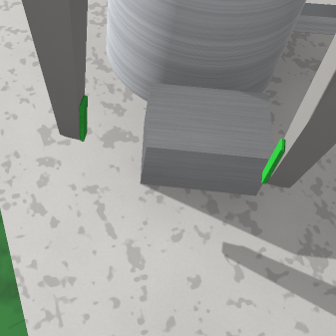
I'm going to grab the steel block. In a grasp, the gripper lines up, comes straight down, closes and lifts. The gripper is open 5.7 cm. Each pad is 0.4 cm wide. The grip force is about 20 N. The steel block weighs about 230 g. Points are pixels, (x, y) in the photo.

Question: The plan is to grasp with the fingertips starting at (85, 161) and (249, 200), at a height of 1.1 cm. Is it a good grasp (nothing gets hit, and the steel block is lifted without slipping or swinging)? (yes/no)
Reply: no
